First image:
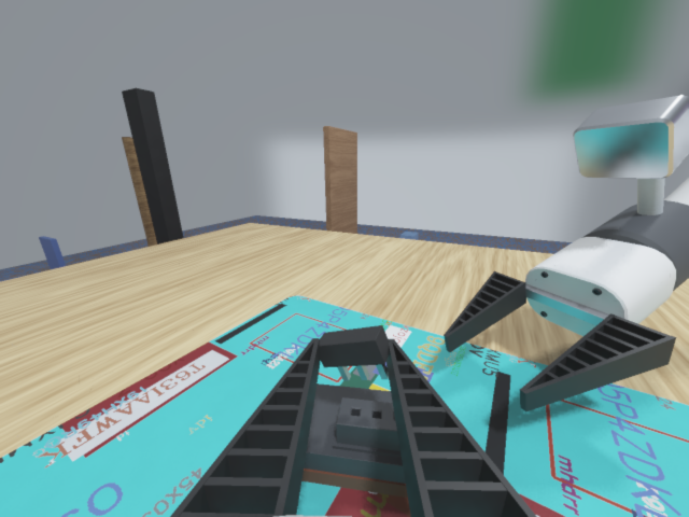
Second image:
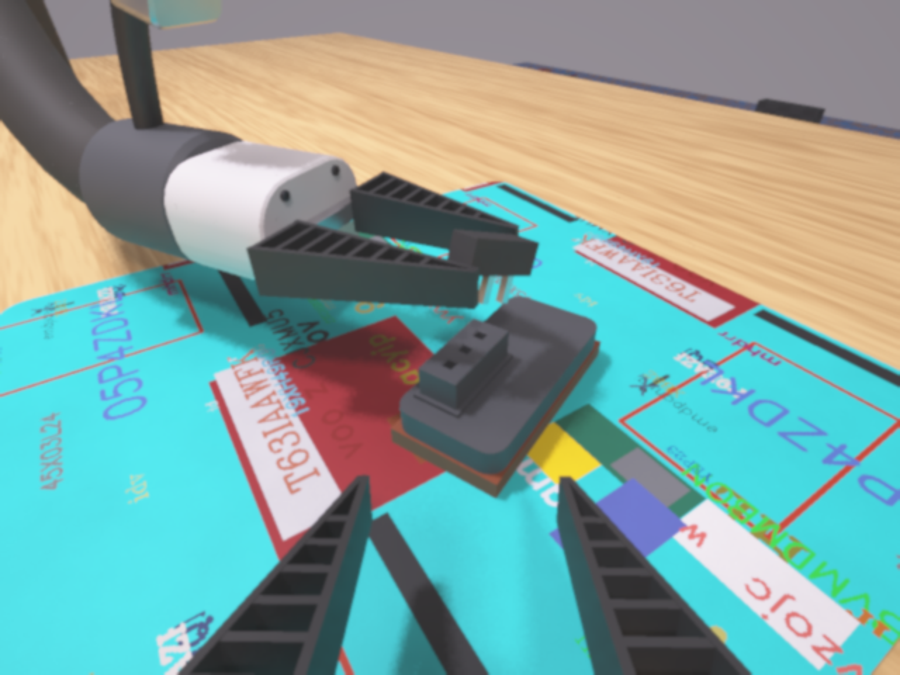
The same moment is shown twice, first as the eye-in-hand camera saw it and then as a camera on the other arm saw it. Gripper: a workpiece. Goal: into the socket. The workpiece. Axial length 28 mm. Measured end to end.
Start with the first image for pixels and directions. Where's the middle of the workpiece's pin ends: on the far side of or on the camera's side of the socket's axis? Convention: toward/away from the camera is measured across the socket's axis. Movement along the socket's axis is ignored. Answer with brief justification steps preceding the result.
The first image: leading end at [365, 377], socket at [376, 413]
The second image: leading end at [482, 302], socket at [465, 348]
Let g be the gap along the axis, d the offset away from the first image's camera, and s the offset to the right in the first image
s ≈ -6.6 mm
In the first image it looks 16.9 mm out along the axis: 0.68 g + 0.73 d + 0.02 s = 16.9
In the second image it looks 18.6 mm out along the axis: 0.78 g - 0.31 d - 0.54 s = 18.6
Solving: g = 20.8 mm, d = 3.9 mm
Final answer: Far side

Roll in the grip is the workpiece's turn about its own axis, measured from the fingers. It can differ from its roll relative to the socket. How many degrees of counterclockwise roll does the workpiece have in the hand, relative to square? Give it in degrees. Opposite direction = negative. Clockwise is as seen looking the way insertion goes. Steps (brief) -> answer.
Across its leading end, its midline runs from [344, 378] to [388, 377]
Square in the fingers, that would run from [342, 385] to [389, 370]
So it's rolled about 23° clockwise
Final answer: -23

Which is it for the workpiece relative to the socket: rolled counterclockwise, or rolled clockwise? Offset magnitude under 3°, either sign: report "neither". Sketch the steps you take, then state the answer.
Across its leading end, its midline runs from [344, 378] to [388, 377]
Matched to the socket, that would run from [342, 382] to [389, 372]
So it's rolled about 15° clockwise
Final answer: Clockwise

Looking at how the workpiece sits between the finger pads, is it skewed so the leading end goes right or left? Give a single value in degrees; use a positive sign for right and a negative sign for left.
21

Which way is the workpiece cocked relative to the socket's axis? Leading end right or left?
Right

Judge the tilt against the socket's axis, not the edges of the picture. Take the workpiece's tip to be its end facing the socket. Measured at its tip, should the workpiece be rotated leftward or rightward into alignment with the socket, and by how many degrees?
Leftward, 21°
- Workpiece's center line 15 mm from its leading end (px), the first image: [355, 355]
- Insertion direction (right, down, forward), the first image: [0.01, 0.95, 0.32]
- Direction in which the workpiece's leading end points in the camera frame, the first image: [0.37, 0.90, 0.23]
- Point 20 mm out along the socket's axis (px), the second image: [465, 309]
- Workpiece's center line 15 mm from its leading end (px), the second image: [490, 267]
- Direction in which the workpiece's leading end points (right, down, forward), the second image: [-0.21, 0.92, 0.33]
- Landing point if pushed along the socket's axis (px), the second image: [481, 343]
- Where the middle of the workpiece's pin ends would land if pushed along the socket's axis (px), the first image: [365, 407]

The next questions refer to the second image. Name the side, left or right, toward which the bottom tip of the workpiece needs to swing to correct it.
right

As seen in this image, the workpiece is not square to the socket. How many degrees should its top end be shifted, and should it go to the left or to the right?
12 degrees, to the left
